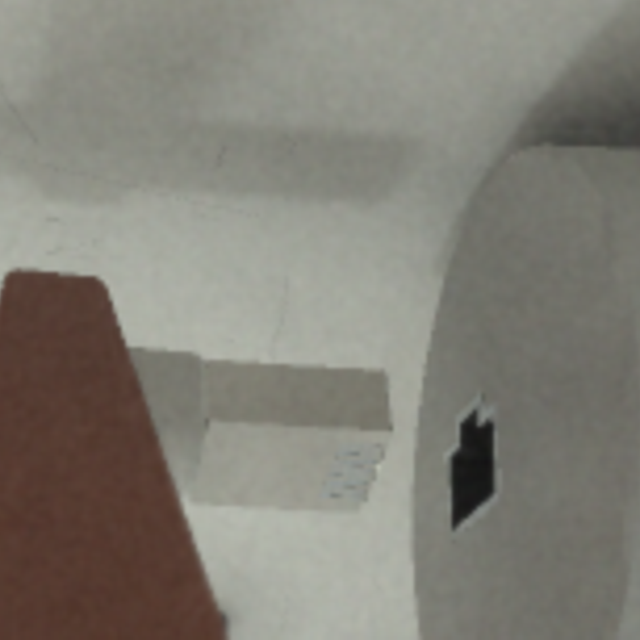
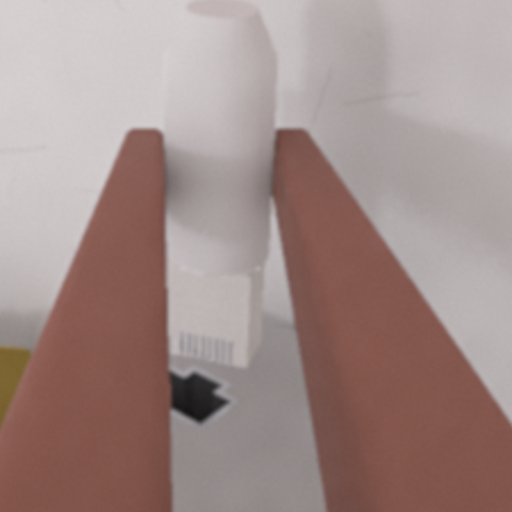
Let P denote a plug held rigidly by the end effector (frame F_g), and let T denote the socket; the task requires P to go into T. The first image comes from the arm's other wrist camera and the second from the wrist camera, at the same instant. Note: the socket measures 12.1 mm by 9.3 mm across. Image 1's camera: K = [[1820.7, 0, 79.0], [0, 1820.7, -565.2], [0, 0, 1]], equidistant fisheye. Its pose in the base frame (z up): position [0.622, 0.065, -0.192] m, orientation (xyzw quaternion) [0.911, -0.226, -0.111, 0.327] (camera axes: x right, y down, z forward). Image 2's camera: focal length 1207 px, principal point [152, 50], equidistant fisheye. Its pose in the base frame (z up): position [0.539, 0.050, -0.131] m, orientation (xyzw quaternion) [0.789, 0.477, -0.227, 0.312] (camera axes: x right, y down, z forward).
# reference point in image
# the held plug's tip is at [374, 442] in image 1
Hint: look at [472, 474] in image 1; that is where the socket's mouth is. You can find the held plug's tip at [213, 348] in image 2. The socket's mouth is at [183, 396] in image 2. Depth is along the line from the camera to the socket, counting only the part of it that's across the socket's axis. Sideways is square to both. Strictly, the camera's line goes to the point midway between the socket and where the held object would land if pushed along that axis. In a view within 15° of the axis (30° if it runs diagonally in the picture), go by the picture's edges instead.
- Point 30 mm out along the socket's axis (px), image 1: [121, 459]

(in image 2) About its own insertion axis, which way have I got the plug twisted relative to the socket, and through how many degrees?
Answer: Counterclockwise, through 20 degrees.

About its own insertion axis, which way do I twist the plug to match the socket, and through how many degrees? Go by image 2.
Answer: Clockwise, through 20 degrees.
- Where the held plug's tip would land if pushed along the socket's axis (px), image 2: [211, 403]

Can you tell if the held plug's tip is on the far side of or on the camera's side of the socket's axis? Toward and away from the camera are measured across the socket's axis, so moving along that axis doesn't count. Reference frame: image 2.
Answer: Camera's side

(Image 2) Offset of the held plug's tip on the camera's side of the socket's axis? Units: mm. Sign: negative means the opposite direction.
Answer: 1.4
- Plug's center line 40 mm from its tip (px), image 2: [220, 78]

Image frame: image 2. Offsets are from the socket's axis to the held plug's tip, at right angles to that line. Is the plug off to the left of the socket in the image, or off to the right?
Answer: It's off to the right.

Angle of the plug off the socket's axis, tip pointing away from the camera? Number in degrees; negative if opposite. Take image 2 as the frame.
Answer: -2

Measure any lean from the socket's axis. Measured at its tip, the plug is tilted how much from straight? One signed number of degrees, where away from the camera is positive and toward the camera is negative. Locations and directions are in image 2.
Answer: -2°
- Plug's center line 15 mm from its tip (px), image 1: [193, 432]
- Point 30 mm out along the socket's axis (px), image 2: [187, 215]

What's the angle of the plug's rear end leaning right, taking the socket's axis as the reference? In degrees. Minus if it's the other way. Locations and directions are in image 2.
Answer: 0

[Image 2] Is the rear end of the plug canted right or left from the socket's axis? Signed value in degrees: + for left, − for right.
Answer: 0
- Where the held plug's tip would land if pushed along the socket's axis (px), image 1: [486, 445]
